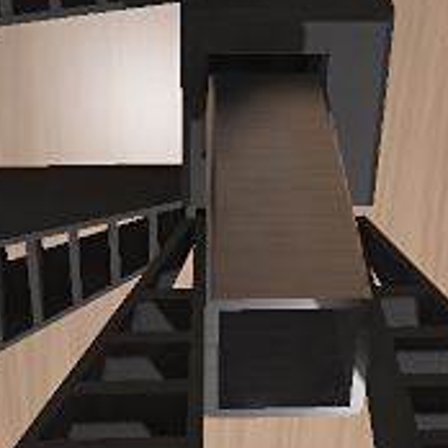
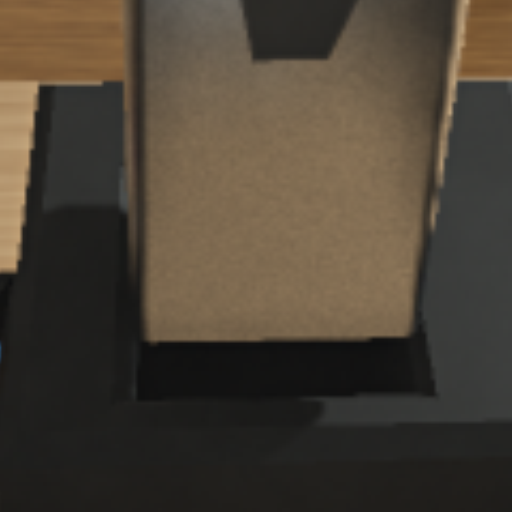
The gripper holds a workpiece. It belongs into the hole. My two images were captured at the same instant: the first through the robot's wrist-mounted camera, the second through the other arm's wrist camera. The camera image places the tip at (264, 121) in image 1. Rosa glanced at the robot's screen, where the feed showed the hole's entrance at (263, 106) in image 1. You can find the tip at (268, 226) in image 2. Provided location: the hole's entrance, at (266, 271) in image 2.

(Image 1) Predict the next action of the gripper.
It's lined up and straight, so push it straight in.

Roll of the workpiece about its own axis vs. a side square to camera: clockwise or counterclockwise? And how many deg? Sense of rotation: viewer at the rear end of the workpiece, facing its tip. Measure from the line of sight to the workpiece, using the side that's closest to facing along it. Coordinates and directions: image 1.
Clockwise, 6.5°
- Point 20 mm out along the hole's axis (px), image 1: (269, 175)
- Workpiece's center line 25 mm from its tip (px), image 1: (273, 216)
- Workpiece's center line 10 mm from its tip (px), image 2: (274, 129)
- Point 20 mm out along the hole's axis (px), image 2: (277, 75)
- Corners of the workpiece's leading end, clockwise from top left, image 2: (136, 131), (386, 128), (422, 337), (129, 342)
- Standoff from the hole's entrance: 5 mm
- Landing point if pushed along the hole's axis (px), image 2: (266, 271)
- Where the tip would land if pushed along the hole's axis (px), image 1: (263, 106)
